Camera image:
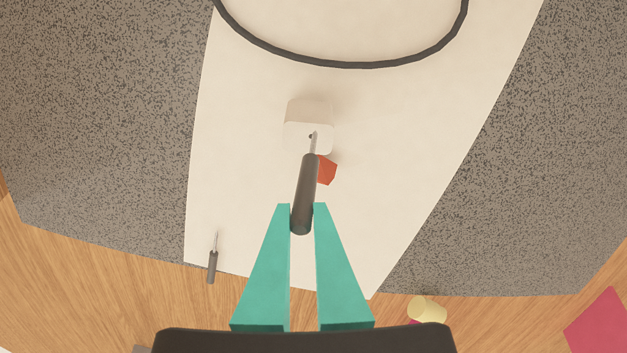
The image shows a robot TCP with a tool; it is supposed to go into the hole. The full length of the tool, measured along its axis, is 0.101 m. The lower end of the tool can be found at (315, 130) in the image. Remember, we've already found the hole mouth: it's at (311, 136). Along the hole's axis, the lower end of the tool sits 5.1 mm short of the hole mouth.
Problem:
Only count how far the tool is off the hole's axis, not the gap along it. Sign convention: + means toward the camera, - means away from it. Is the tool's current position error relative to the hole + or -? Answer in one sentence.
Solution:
The error is +.

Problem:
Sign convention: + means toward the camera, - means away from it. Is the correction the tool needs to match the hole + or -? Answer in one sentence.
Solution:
The correction is -.

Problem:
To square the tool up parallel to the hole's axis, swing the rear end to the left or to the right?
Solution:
Right

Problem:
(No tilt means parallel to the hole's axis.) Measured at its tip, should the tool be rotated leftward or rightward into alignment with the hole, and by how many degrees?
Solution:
Leftward, 4°

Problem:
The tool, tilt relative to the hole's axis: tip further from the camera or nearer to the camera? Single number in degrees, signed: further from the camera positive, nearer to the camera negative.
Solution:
0
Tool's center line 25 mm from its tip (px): (312, 148)
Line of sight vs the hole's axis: 28°
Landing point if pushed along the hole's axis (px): (315, 127)
